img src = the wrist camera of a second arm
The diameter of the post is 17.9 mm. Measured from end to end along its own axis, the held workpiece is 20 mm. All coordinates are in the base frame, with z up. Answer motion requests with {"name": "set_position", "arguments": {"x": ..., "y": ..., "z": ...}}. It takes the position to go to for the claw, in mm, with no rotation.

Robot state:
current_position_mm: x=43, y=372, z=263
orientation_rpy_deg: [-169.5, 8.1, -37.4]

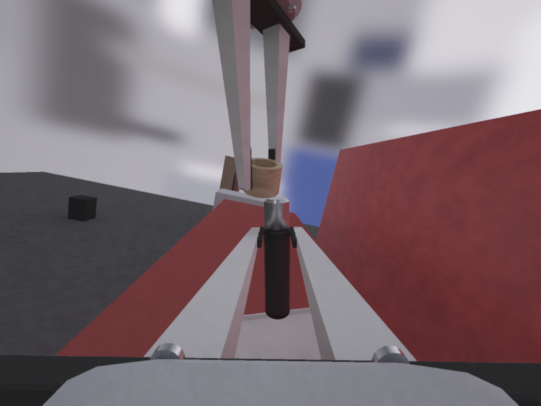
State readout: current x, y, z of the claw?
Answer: x=43, y=372, z=263
